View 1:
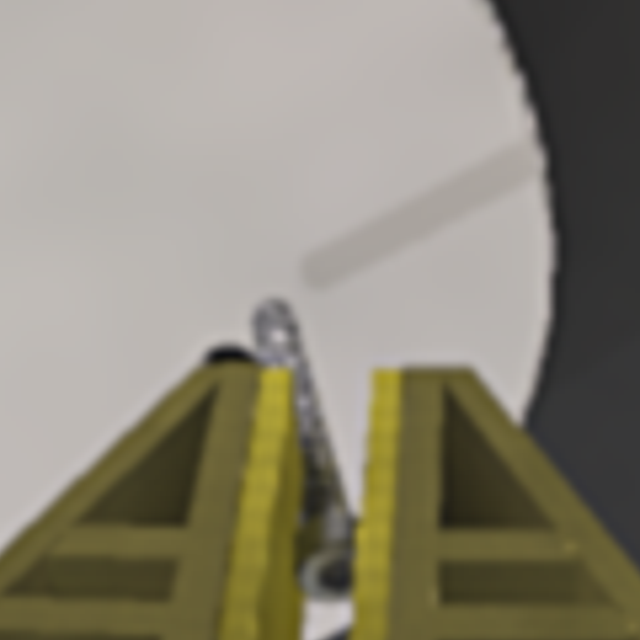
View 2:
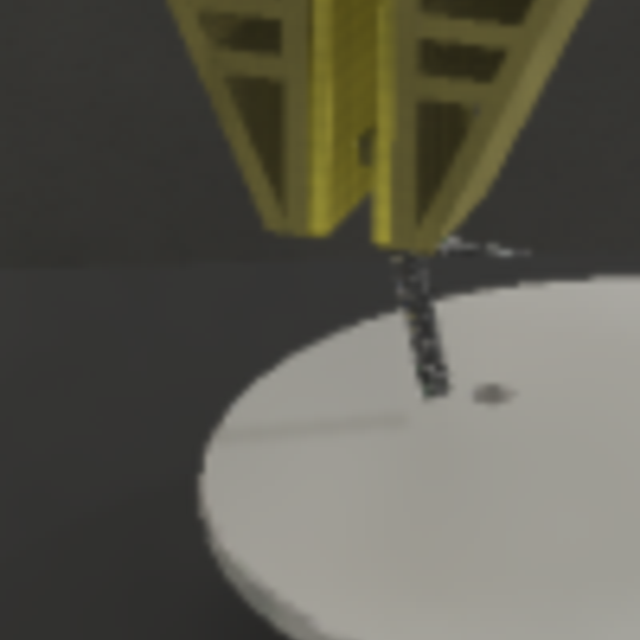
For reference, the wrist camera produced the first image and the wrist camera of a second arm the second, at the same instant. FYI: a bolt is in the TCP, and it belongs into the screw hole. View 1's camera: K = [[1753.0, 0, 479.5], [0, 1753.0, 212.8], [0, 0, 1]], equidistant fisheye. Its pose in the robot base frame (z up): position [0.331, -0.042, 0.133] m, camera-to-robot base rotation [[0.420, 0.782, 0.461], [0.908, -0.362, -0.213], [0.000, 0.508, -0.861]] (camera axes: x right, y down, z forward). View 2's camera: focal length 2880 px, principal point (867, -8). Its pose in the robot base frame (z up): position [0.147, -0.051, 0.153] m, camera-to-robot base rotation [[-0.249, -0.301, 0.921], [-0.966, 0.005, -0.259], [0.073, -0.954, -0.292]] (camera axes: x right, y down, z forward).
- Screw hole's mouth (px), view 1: (230, 369)
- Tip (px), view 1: (271, 316)
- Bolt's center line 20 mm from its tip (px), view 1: (324, 518)
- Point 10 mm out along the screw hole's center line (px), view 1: (212, 463)
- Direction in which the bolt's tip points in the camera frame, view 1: [-0.24, -0.50, 0.83]
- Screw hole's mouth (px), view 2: (491, 394)
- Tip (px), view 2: (436, 393)
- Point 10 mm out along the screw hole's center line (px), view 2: (495, 293)
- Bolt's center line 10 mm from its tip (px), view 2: (414, 288)
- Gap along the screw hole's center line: 2.1 mm
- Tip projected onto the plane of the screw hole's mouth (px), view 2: (436, 415)
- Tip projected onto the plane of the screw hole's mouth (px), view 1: (275, 298)
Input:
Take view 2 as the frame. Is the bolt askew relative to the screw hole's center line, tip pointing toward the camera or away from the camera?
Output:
Toward
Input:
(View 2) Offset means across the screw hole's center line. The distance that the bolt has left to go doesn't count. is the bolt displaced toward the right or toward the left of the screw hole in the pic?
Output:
toward the left
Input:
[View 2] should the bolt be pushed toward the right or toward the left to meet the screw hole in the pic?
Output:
toward the right
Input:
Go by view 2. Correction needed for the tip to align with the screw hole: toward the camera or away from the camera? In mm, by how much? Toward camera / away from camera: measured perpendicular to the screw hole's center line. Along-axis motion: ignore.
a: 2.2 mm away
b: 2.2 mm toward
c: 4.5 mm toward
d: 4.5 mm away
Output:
d
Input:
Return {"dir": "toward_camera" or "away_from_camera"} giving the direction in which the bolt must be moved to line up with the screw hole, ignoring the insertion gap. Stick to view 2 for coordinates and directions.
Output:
{"dir": "away_from_camera"}
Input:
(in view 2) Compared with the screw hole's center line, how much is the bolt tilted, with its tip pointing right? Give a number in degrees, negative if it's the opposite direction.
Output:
+13
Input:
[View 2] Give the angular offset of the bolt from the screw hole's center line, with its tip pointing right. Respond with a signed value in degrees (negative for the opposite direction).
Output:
+13
